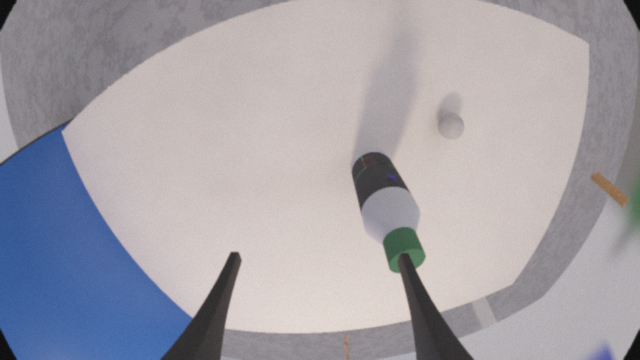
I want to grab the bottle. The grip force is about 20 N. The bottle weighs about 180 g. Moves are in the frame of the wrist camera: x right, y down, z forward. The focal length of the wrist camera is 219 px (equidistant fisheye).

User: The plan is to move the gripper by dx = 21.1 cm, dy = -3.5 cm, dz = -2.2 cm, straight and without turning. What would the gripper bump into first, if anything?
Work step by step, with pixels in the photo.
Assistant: Path of the gripper's tip: [319, 260] to [563, 195]
Height above the table: 15.5 cm to 15.5 cm
Nothing is in the way.
Answer: Nothing

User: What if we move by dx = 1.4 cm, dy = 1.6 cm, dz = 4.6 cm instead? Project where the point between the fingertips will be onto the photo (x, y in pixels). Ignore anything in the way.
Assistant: [336, 258]

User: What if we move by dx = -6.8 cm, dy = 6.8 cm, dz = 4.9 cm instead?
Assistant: [247, 303]

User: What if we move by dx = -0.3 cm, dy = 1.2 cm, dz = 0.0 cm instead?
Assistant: [314, 277]

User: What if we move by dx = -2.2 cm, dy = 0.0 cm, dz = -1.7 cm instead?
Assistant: [277, 270]
